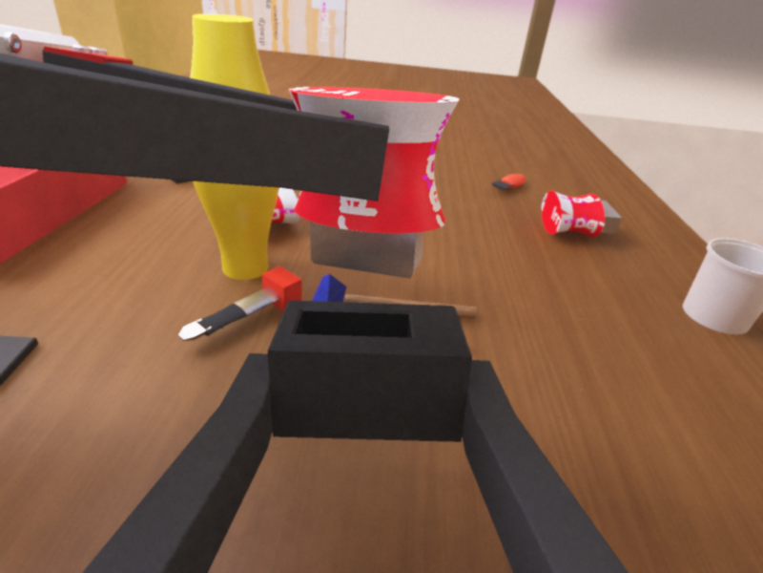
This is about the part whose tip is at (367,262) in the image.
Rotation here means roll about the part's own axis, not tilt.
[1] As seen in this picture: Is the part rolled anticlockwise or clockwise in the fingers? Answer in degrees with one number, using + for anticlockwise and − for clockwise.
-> -15.2

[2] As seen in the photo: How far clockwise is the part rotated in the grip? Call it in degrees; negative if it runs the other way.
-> 15.2

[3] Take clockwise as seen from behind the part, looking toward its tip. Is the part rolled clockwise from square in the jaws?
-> Yes

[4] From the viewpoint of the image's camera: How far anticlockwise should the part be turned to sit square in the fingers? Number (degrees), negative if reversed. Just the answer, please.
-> 15.2
